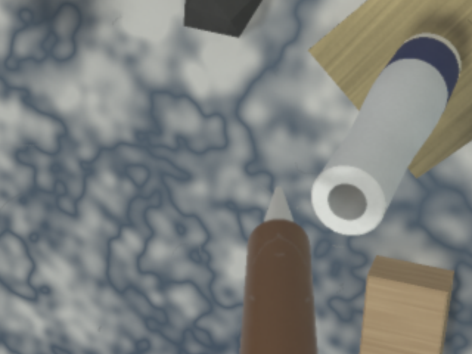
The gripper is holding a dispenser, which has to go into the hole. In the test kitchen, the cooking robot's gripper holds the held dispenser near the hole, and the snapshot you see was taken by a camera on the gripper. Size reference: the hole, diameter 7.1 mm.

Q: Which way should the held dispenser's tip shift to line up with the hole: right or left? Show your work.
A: Tip at [278, 190], hole at [347, 202]
Gap along the axis ≈ 11.8 mm
Pushed straight in, it lands at [300, 162]
Its miss has a component of 48.2 px left
Scale that way ≈ 5.55 px/mm
Offset = 48.2 / 5.55 = 8.7 mm
So: Right
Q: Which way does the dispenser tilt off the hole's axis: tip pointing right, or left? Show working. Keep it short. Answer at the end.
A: Tip at [278, 190]
30 mm back along its center line: [278, 282]
If it were straight, that would be at [207, 281]
The difference has a component of 68.0 px right
At about 7.17 px/mm, that's 68.0 / 7.17 = 9.5 mm
Its tail end leans asin(9.5 / 30) = 18° that way, so its tip points left
So: Left
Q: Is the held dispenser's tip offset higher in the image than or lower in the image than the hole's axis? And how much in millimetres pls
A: Higher, 6.4 mm
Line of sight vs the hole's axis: 29°
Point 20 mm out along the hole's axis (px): [315, 256]
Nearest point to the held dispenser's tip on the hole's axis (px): [329, 232]
